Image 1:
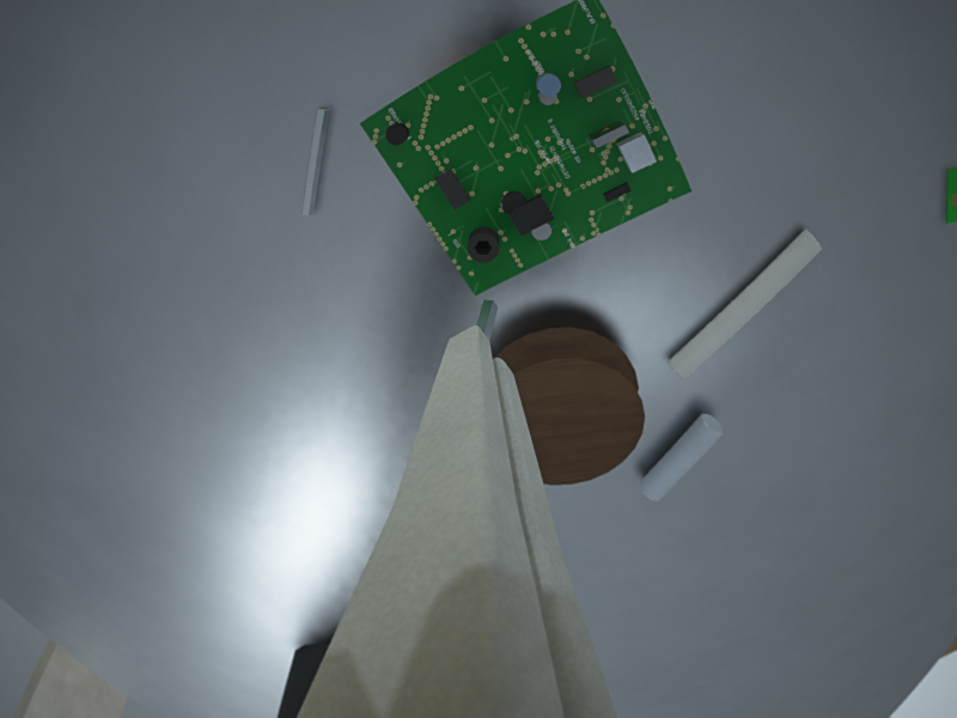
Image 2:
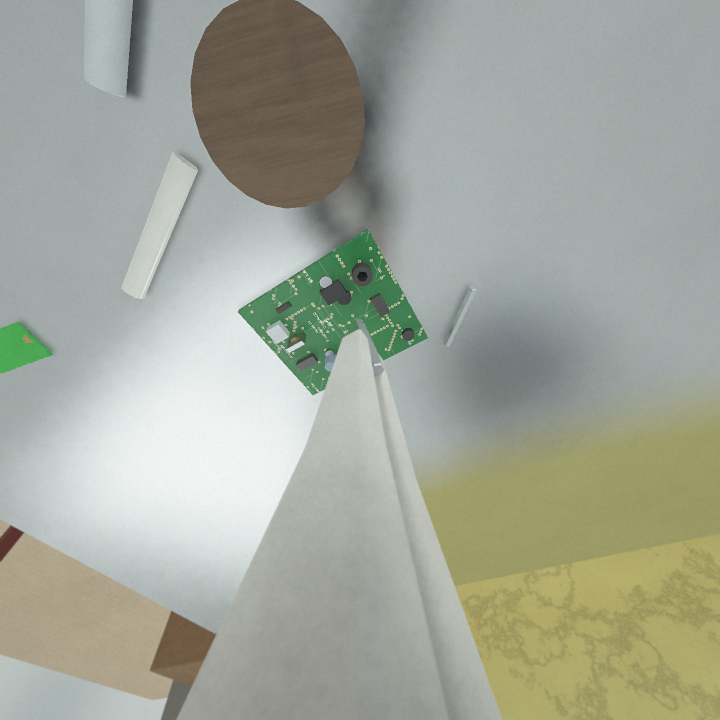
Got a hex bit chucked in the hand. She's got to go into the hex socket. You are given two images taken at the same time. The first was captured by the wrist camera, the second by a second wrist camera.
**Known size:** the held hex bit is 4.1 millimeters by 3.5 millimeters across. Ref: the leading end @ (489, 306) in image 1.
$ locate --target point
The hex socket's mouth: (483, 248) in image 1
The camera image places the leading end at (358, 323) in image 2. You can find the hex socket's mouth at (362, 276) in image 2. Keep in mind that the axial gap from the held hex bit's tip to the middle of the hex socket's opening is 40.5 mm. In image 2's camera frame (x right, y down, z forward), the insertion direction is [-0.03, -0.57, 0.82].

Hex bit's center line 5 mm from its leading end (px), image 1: (485, 319)
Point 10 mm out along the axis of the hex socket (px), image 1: (481, 261)
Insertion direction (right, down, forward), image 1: [0.05, -0.57, 0.82]
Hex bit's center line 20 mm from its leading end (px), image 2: (368, 347)
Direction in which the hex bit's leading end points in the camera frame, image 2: [-0.15, -0.46, 0.87]
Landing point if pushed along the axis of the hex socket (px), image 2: (355, 280)
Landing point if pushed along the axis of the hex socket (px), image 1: (493, 242)

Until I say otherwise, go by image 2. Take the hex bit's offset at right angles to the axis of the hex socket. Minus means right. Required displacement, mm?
-3 mm

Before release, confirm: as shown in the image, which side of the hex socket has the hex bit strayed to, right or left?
Left

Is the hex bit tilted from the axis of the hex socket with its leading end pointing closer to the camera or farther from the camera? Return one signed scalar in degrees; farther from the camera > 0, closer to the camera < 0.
6

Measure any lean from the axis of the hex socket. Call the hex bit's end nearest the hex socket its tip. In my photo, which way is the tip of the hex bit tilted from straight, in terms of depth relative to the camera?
Away from the camera

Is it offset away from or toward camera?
Away

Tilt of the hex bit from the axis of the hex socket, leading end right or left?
Left

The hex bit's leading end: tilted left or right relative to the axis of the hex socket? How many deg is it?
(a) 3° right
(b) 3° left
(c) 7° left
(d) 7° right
c
